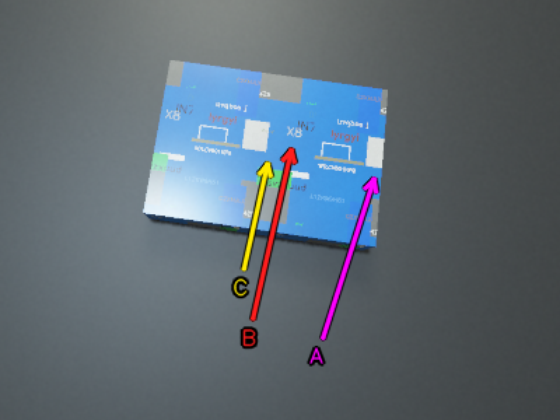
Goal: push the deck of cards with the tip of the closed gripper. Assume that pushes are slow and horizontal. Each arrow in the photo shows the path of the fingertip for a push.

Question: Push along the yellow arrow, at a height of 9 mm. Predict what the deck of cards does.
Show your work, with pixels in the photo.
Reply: The push goes from [244, 268] to [267, 164].
In the photo, it goes mostly up.
The center of mass is at [266, 155].
The push's line passes through the center of mass.
Pushing up, through the center of mass, slides it with almost no turn.
Answer: It slides along with almost no turn.
